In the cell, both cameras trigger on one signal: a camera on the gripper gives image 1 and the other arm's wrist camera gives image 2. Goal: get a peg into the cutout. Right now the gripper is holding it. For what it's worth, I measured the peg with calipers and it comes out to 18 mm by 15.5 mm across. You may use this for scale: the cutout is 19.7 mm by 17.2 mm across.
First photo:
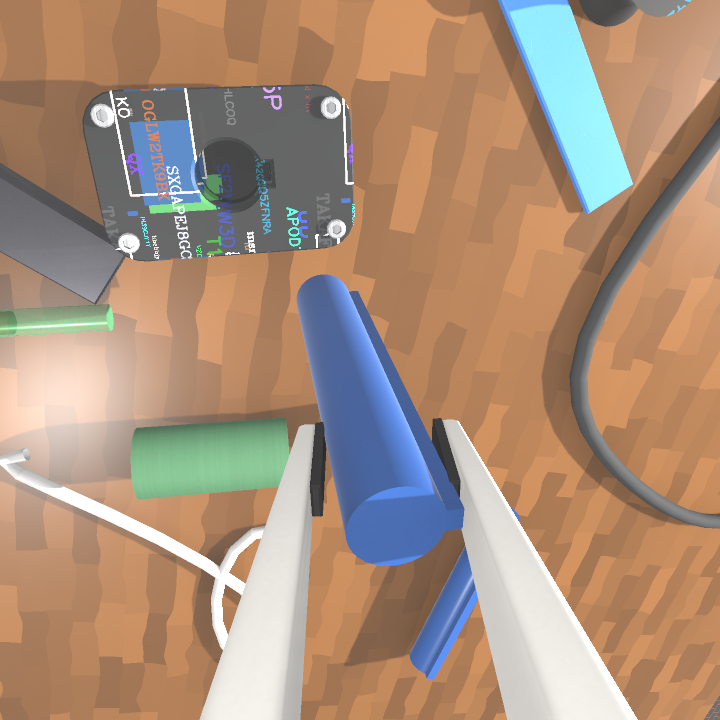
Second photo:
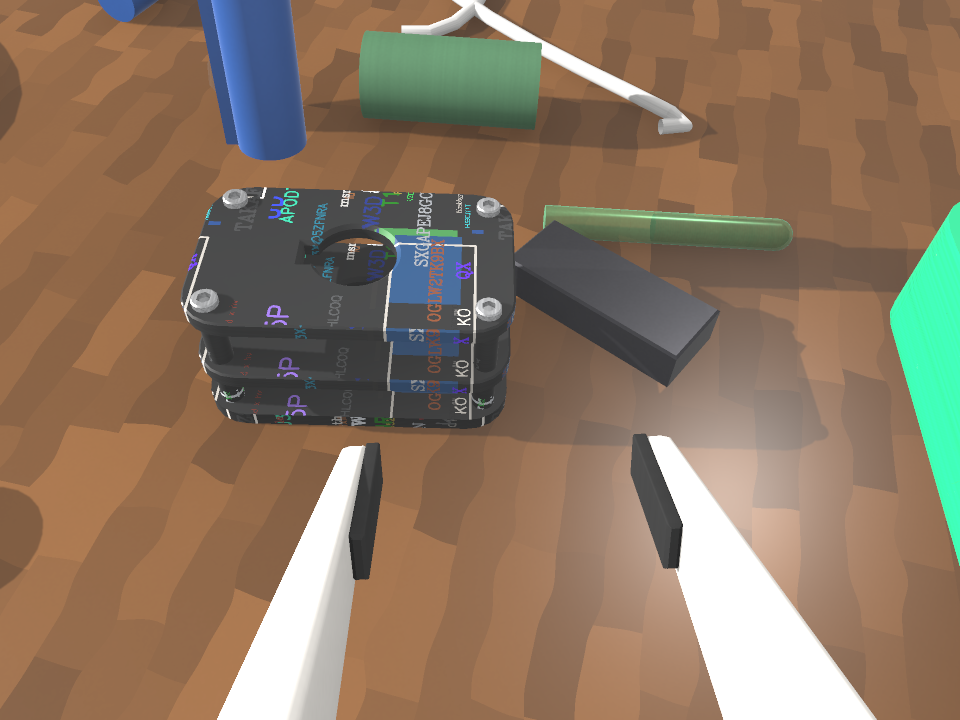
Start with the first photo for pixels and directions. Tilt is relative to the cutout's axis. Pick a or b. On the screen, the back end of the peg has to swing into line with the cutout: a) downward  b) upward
b
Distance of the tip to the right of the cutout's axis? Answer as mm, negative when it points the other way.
23.6
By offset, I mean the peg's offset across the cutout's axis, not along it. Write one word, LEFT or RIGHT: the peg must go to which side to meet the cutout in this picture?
LEFT
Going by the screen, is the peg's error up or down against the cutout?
The error is down on the screen.
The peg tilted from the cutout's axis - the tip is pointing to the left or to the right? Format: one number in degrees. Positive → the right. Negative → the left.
0.6
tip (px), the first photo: (323, 300)
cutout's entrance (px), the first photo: (228, 176)
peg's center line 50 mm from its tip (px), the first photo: (350, 384)
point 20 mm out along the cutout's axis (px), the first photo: (226, 186)
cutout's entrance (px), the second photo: (355, 253)
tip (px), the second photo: (272, 141)
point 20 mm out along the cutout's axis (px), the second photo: (347, 175)
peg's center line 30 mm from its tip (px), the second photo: (253, 14)
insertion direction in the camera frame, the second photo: [-0.04, 0.64, 0.77]
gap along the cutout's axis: 1.4 mm
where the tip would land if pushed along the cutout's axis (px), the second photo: (273, 146)
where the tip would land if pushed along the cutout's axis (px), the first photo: (322, 298)
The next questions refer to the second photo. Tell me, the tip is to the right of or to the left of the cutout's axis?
left
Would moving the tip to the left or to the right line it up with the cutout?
right
